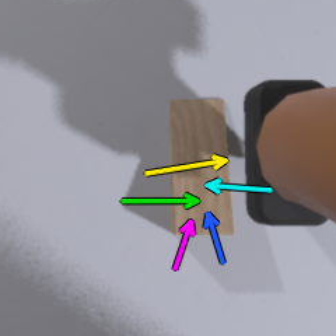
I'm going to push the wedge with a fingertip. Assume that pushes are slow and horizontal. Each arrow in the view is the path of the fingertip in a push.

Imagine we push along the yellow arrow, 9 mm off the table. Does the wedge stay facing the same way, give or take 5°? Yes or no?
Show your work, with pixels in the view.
The push goes from (146, 173) to (225, 160).
In the view, it goes mostly right.
The center of mass is at (199, 184).
The push's line passes above the center of mass.
Pushing right, above the center of mass, turns it clockwise.
Answer: No
